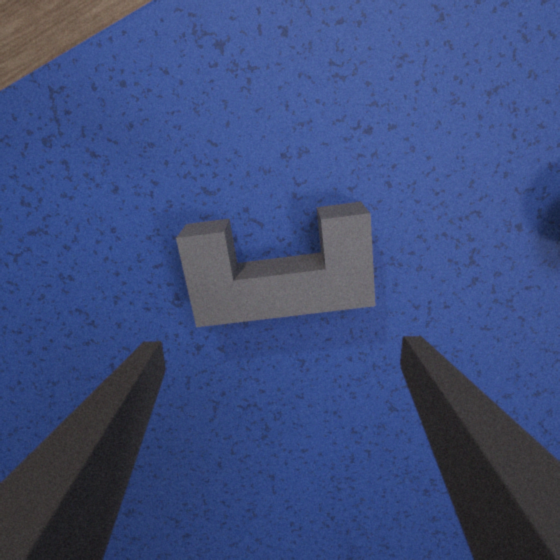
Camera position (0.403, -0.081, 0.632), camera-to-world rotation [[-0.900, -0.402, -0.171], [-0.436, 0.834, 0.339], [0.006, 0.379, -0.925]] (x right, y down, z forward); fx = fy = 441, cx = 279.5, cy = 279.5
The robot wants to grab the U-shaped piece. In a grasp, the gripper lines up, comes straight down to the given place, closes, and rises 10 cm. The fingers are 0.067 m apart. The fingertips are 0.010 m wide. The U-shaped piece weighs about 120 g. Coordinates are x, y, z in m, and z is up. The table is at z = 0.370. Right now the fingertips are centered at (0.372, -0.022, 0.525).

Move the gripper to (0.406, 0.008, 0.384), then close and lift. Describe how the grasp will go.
It's held firmly, and lifts cleanly.
